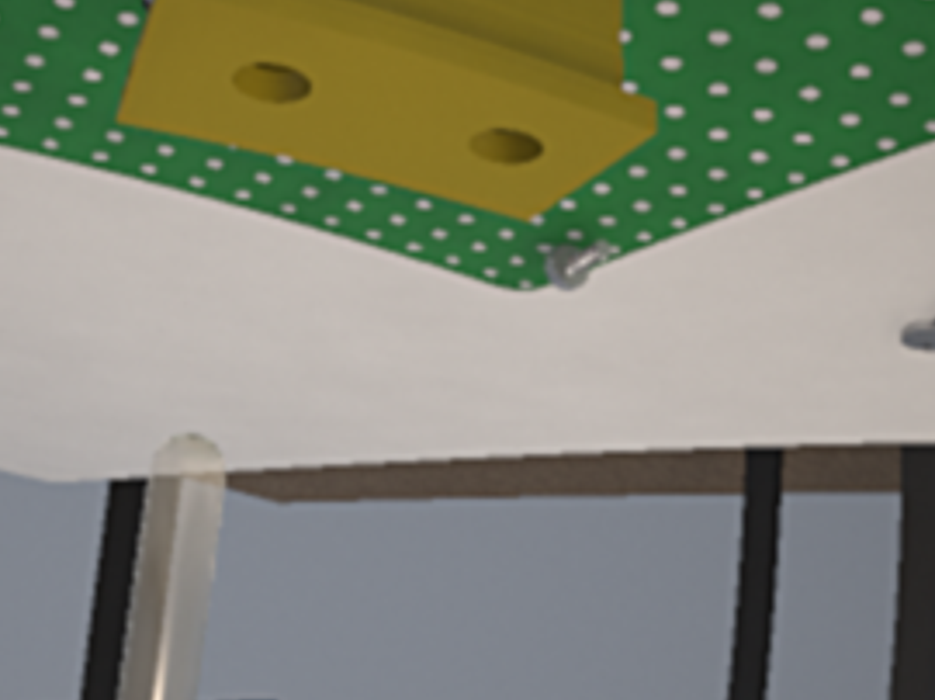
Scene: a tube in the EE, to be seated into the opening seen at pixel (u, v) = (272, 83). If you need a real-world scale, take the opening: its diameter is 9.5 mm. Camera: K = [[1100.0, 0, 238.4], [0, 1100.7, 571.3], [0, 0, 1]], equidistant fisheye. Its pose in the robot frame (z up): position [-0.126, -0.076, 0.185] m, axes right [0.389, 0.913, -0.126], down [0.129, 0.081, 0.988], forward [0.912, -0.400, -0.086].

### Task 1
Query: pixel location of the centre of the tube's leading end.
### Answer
(193, 435)
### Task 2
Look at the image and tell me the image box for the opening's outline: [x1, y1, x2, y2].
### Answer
[232, 62, 311, 103]
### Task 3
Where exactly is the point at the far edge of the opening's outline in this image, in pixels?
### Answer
(268, 102)
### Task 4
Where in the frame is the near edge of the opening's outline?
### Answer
(275, 63)
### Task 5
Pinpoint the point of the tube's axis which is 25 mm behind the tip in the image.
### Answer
(164, 645)
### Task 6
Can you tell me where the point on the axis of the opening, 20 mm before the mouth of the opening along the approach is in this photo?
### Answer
(251, 234)
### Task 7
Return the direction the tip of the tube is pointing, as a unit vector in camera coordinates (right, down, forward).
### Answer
[0.13, -0.98, 0.13]
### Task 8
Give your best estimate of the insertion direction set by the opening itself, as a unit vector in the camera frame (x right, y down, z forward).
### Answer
[0.13, -0.99, 0.09]
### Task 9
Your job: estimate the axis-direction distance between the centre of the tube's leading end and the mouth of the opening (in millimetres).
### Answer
42 mm
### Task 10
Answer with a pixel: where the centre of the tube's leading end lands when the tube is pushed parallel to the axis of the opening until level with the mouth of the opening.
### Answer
(237, 125)
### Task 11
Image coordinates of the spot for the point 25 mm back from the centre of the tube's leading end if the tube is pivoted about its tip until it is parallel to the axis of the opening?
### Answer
(165, 645)
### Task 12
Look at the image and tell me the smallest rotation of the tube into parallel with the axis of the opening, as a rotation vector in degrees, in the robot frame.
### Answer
[1, 2, 0]
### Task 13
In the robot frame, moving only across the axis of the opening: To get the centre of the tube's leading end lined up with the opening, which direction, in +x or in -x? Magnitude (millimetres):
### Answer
-x, 9 mm
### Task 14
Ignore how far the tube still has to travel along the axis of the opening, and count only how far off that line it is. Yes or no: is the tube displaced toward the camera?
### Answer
No
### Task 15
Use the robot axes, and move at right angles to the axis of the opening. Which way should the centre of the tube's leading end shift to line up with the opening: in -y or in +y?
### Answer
+y
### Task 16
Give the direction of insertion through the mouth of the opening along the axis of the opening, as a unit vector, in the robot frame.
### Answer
[0.00, 0.00, -1.00]
